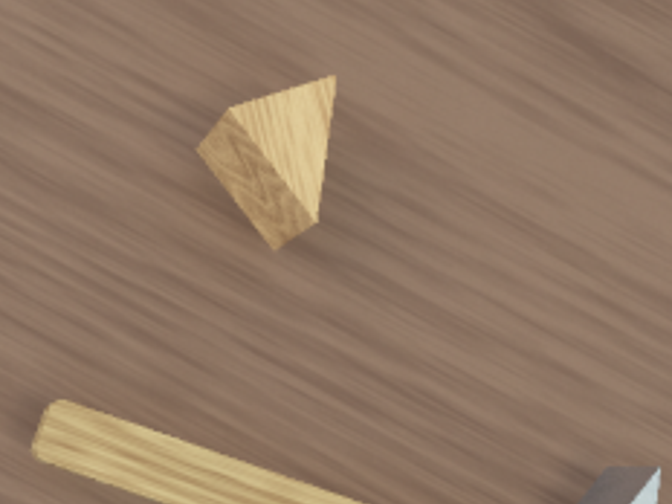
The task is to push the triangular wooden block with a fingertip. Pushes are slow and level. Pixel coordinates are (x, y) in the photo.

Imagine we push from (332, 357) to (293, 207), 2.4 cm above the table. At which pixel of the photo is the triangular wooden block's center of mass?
(272, 155)

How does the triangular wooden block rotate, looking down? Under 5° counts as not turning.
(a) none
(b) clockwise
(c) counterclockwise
a
